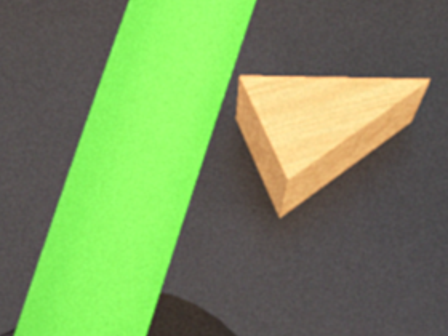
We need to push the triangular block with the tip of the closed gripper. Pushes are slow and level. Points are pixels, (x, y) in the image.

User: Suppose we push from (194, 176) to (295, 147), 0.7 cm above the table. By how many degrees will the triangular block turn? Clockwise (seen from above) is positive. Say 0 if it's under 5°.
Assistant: 0
